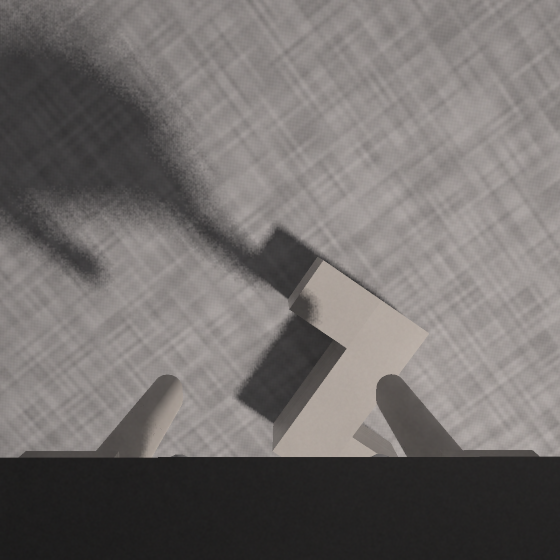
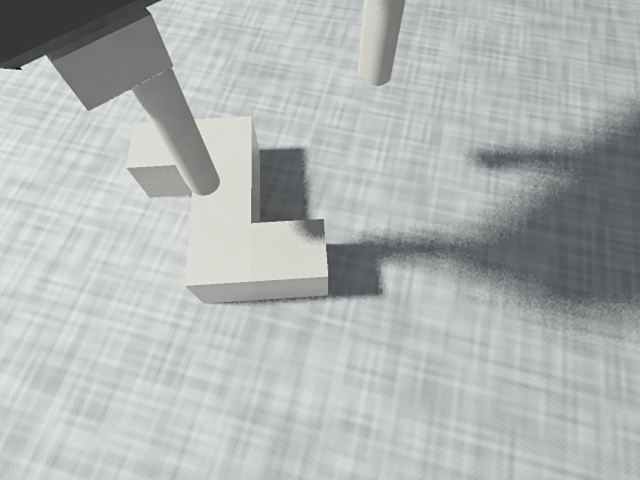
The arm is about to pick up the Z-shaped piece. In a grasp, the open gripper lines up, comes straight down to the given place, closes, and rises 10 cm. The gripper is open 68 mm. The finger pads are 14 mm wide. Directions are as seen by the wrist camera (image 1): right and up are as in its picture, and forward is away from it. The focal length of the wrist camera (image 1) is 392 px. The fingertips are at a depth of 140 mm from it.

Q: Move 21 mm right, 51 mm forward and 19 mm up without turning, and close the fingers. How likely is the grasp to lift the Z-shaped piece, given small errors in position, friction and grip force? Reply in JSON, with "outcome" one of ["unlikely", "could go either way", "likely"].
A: {"outcome": "unlikely"}

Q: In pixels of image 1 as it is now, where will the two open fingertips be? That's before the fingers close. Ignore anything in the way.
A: [251, 322] and [391, 322]

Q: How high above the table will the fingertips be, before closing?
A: 9 mm

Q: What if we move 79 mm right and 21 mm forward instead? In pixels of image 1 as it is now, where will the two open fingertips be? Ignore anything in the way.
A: [389, 377] and [555, 377]

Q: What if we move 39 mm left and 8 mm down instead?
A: [74, 415] and [265, 415]
